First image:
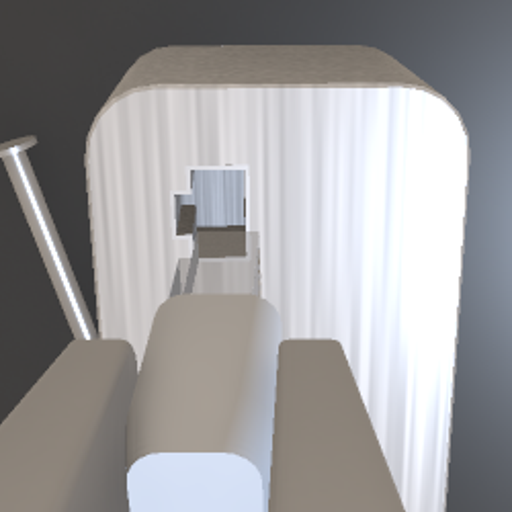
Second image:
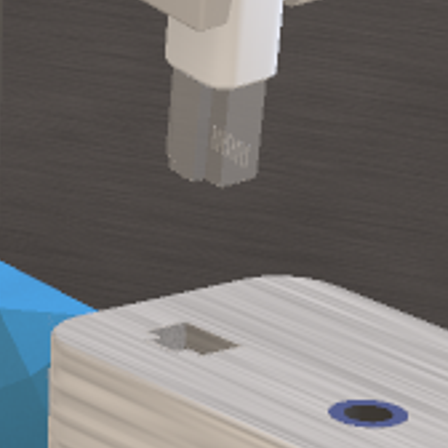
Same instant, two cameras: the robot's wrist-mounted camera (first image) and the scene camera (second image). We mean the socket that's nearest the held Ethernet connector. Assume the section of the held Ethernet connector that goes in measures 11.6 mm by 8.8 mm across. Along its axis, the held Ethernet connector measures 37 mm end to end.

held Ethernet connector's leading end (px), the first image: (230, 277)
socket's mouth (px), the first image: (218, 214)
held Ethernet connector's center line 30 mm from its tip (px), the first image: (205, 449)
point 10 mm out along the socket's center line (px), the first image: (218, 236)
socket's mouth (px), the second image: (194, 338)
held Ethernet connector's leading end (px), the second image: (210, 167)
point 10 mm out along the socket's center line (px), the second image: (197, 270)
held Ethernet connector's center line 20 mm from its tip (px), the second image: (223, 32)
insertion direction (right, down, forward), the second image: [-0.05, 0.90, 0.44]
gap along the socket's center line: 25 mm
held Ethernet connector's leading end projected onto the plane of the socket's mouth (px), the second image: (202, 337)
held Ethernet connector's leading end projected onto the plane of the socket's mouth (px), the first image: (229, 215)
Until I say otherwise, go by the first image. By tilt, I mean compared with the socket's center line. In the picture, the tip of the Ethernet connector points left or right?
right
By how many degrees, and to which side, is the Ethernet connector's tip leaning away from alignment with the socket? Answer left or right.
4 degrees, right
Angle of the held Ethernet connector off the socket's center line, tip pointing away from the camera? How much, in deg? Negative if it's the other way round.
-9
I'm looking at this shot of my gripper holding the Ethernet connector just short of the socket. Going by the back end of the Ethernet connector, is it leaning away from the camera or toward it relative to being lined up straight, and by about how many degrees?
Away from the camera, 9°
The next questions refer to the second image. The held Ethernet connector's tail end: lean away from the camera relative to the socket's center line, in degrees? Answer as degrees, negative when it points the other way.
-10
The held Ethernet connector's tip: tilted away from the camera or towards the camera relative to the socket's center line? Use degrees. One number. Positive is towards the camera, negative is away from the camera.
-10
